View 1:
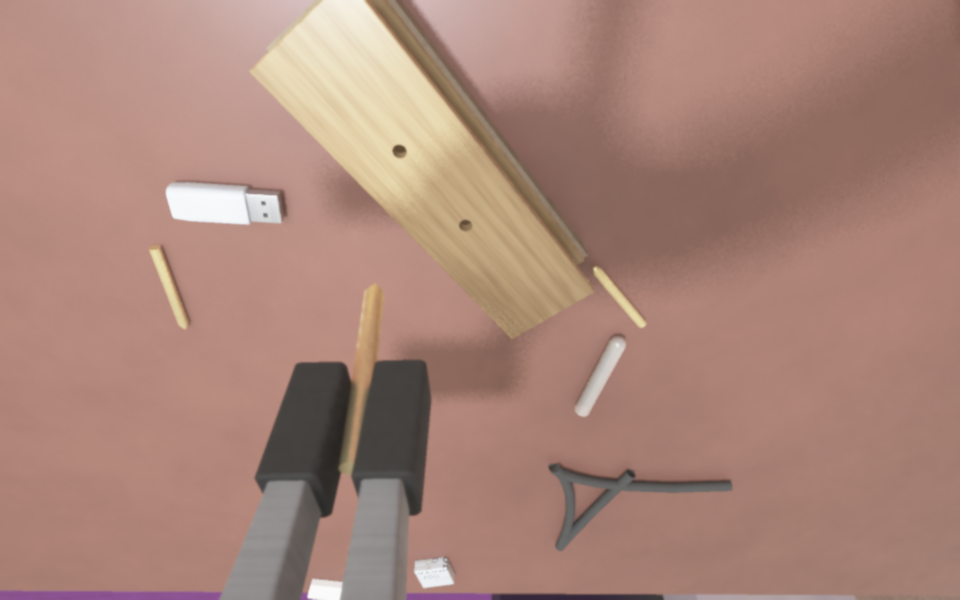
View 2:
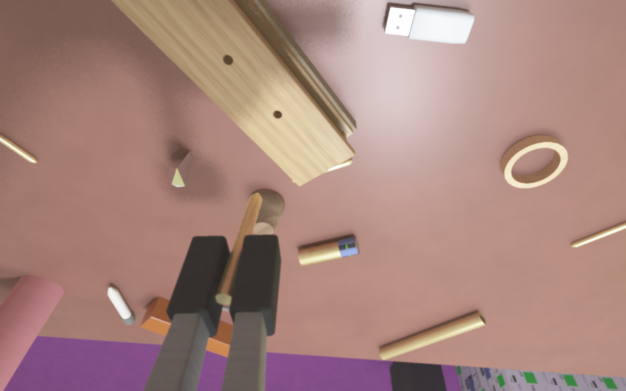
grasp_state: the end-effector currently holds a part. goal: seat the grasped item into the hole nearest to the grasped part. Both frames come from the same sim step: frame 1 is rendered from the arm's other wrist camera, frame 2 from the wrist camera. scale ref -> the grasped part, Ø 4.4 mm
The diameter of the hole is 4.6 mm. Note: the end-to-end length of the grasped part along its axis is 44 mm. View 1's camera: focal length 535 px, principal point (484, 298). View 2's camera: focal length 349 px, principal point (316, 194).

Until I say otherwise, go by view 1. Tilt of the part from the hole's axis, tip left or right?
Left

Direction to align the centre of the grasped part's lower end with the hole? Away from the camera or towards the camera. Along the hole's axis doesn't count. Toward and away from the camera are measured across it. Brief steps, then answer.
View 1: tip at (375, 286), hole at (399, 151)
View 2: tip at (257, 194), hole at (277, 114)
Let g be the gap along the axis, d the offset away from view 1's camera, and s the offset to the right in view 1
s ≈ 1.2 mm
In view 1 it looks 29.7 mm out along the axis: 0.39 g + 0.92 d - 0.01 s = 29.7
In view 2 it looks 28.3 mm out along the axis: 0.51 g - 0.86 d - 0.03 s = 28.3
Solving: g = 64.2 mm, d = 5.1 mm
Answer: Towards

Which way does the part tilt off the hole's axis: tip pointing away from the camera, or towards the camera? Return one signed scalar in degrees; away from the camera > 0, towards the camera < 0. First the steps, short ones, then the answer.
If it were straight, the part would be seen about 37° from end-on
It's seen about 43° from end-on
Its back end leans 43 - 37 = 6° away from the camera, so its tip points towards the camera
Answer: -6
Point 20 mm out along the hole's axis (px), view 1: (393, 178)
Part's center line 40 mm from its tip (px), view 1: (355, 446)
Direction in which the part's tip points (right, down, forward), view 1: [-0.06, -0.69, 0.72]
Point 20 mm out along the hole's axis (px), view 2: (272, 136)
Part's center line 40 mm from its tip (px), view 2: (228, 286)
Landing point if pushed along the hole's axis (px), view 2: (277, 105)
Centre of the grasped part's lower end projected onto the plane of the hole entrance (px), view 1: (400, 167)
